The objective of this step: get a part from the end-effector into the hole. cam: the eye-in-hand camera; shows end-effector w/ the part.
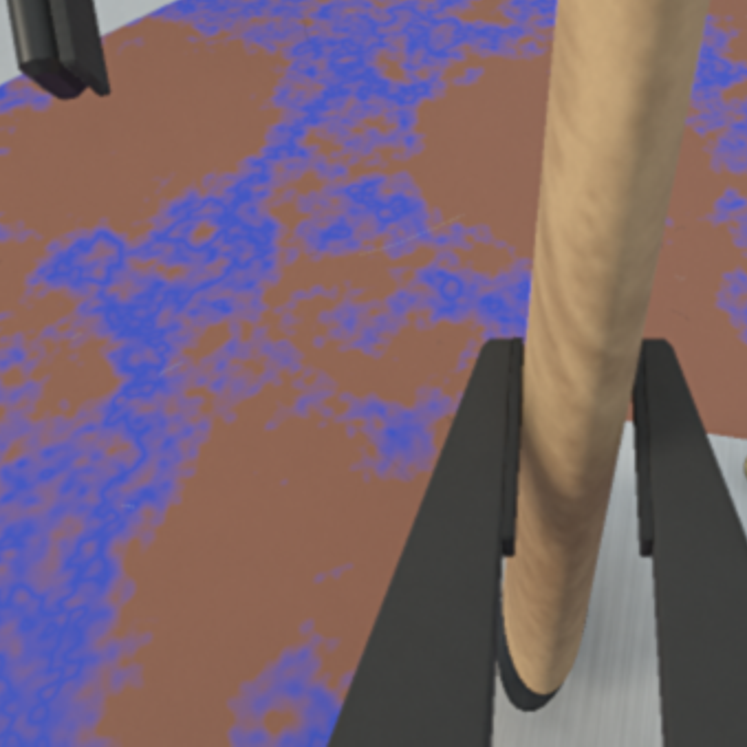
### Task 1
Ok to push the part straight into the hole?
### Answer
Not yet. Tilt the part's back end 4° to the left and 7° toward the viewer, pivoting on its tip. Twist it 9° clockwise, as seen from its back end. Then guide it straight in.
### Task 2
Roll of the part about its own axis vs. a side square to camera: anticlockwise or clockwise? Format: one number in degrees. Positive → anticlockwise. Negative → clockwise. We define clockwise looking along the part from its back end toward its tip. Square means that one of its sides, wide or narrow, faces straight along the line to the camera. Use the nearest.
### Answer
6
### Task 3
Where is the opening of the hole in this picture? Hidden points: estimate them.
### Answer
[545, 599]
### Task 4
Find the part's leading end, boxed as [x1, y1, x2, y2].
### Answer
[503, 498, 586, 691]
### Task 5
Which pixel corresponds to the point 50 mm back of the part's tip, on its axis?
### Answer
[578, 357]
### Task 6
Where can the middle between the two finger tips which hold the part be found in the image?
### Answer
[577, 347]
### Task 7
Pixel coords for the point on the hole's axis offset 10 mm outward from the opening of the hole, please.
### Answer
[545, 571]
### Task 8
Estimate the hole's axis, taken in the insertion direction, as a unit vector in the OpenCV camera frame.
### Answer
[-0.03, 0.69, 0.72]
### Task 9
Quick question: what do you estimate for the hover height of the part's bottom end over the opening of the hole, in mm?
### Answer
4 mm
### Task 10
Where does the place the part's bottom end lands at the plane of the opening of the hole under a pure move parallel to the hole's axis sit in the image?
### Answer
[545, 598]
